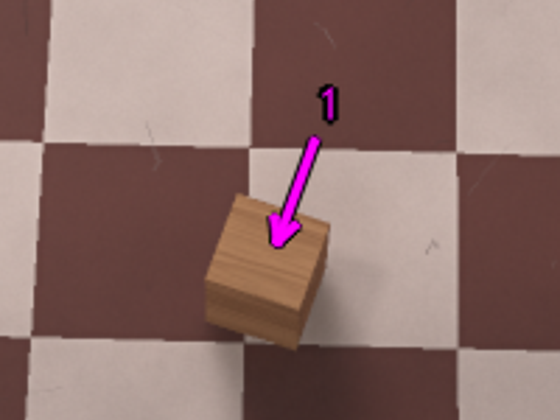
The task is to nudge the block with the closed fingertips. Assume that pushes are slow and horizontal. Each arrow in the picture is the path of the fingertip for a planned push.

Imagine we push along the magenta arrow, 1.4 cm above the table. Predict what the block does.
It slides along with almost no turn.
